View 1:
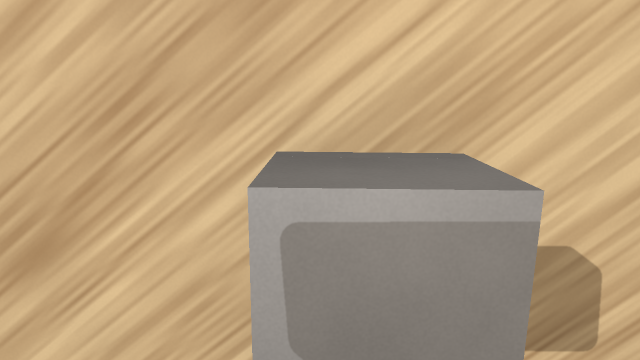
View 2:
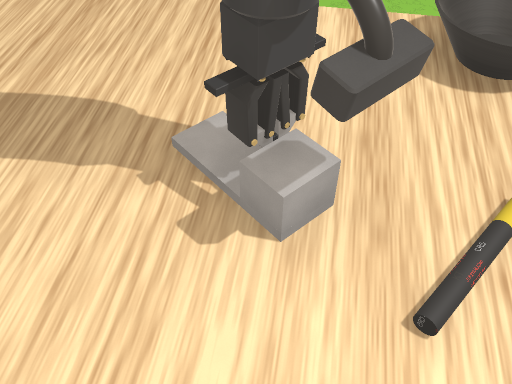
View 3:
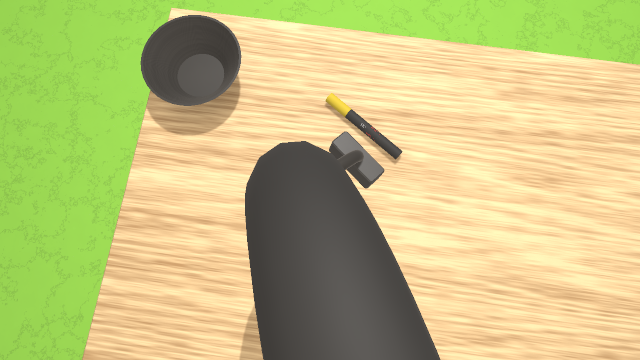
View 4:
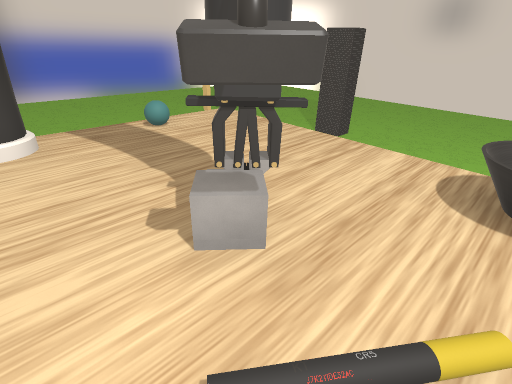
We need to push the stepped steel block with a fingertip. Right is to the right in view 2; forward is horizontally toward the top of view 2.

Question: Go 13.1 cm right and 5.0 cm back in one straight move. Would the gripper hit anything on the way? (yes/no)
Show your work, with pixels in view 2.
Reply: Path of the gripper's tip: [265, 153] to [454, 202]
Height above the table: 1.5 cm to 1.5 cm
After 0.6 cm, a finger hits the stepped steel block at [296, 128].
Answer: yes
